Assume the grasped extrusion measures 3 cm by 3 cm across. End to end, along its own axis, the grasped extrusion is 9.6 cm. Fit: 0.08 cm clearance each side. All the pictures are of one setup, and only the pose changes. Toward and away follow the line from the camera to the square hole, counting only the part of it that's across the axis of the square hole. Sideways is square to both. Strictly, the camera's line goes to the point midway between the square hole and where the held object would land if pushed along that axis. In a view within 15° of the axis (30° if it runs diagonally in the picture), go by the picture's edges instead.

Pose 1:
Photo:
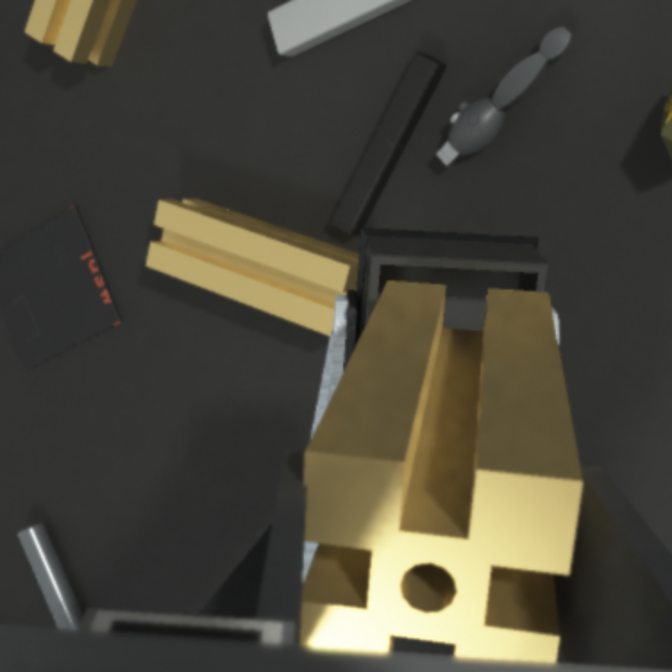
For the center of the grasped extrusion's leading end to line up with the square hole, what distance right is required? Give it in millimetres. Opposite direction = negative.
-0.2
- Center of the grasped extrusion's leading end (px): (459, 362)
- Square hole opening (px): (450, 344)

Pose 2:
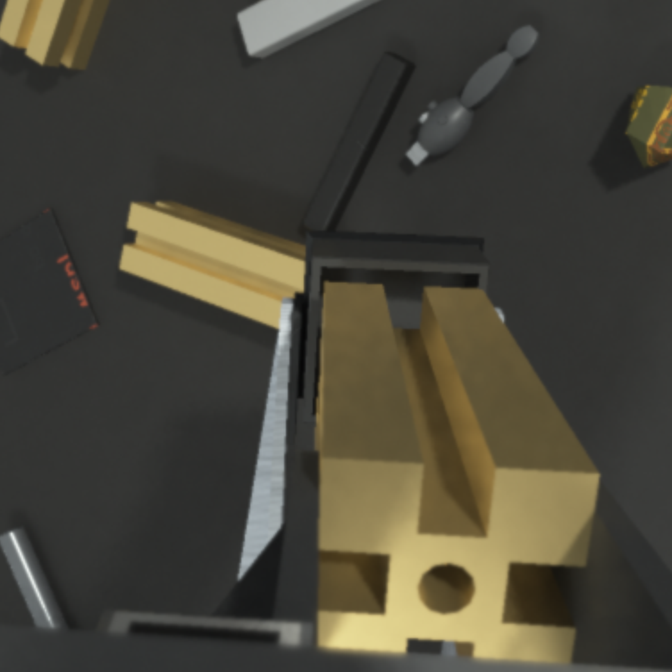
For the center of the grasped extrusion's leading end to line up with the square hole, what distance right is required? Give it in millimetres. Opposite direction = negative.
0.0
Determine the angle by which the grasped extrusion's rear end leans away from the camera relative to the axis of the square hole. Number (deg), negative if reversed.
0.0
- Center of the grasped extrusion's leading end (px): (396, 361)
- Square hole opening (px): (393, 346)

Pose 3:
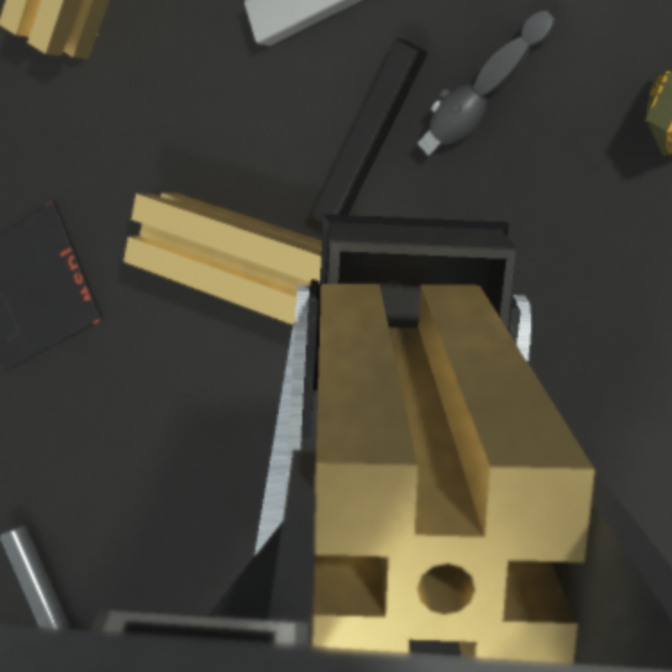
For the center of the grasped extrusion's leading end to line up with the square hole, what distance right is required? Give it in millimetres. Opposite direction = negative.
4.8
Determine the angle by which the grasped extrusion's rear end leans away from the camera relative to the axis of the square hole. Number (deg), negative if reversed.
0.1
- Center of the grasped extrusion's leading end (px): (396, 360)
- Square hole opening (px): (415, 335)

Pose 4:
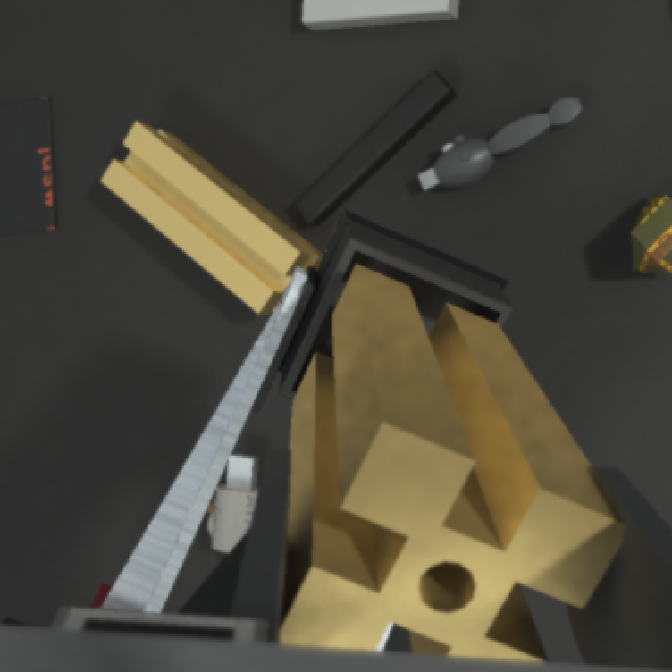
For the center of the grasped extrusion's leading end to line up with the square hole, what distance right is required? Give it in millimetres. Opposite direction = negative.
0.5
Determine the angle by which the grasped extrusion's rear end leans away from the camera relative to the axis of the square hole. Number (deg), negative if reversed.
-0.3
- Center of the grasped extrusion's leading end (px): (393, 363)
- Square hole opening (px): (394, 352)

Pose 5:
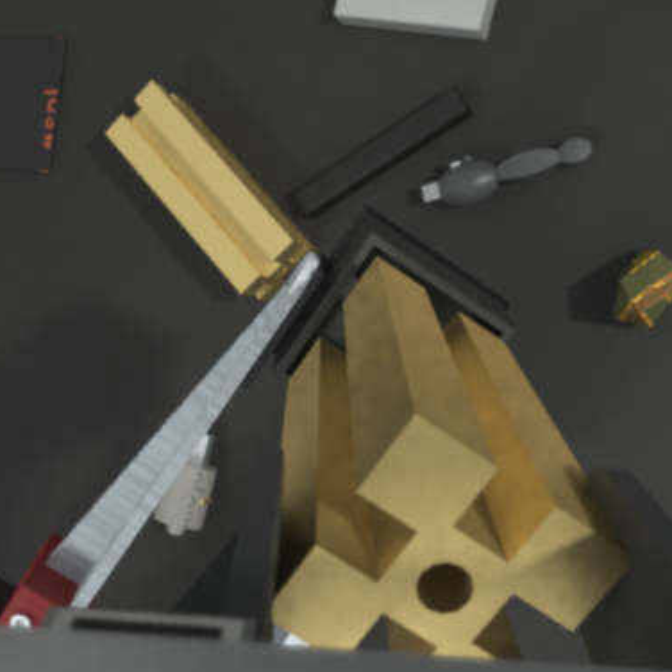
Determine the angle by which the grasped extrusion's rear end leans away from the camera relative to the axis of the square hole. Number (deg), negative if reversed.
-0.1
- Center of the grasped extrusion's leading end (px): (394, 361)
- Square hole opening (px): (392, 353)

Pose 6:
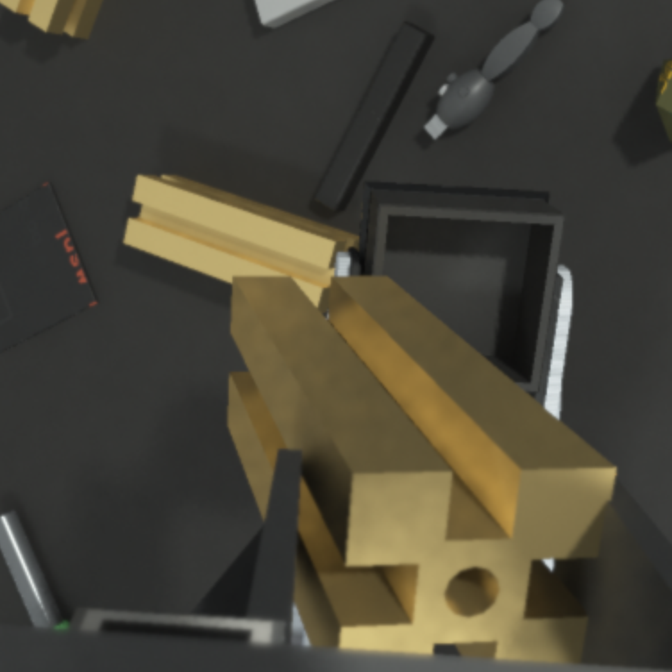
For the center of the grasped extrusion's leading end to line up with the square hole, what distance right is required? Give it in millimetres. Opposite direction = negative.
30.2
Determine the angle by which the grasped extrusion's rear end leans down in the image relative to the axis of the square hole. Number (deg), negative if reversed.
1.5
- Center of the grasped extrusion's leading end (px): (306, 351)
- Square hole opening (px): (461, 301)

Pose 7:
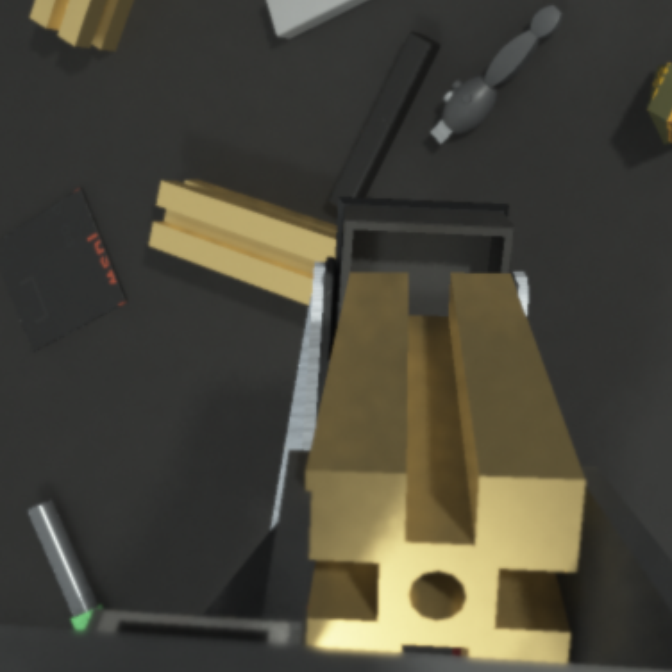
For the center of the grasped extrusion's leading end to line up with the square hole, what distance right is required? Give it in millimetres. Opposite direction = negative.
0.6
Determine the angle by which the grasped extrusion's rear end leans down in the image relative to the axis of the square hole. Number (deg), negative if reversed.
1.6
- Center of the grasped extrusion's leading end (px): (426, 348)
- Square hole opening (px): (422, 306)

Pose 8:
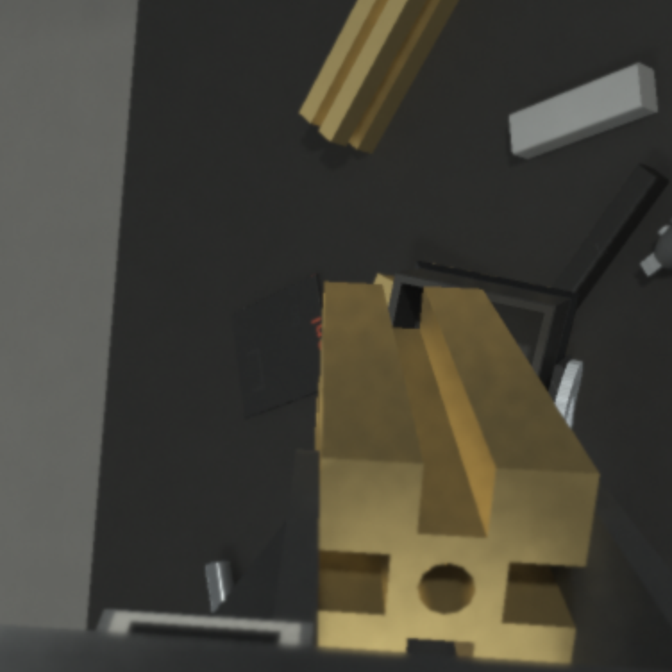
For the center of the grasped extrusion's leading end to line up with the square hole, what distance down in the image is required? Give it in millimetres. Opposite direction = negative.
6.4
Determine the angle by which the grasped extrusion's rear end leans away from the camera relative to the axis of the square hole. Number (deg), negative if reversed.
-14.0
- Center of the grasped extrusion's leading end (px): (396, 361)
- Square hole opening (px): (455, 368)
